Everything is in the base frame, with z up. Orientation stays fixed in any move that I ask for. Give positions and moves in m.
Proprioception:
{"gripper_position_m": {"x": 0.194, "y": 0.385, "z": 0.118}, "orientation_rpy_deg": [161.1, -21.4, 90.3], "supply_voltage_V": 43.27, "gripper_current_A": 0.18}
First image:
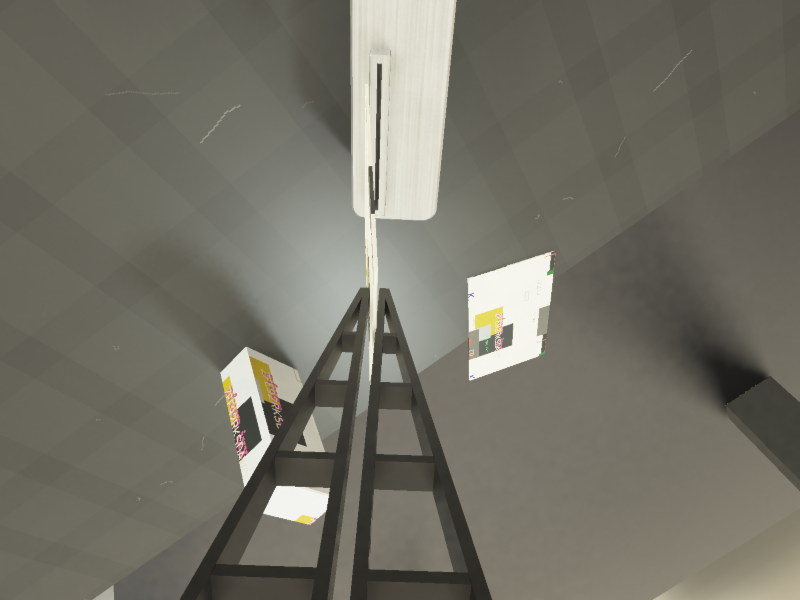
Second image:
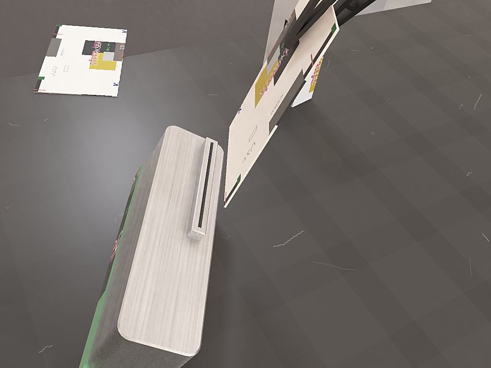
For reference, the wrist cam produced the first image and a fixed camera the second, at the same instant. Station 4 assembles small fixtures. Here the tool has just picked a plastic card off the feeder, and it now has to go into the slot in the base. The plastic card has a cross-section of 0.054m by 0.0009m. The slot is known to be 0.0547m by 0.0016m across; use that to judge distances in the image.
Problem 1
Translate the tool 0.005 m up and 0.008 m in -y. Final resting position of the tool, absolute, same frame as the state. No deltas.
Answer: {"x": 0.194, "y": 0.377, "z": 0.123}
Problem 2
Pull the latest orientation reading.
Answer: [161.1, -21.4, 90.3]
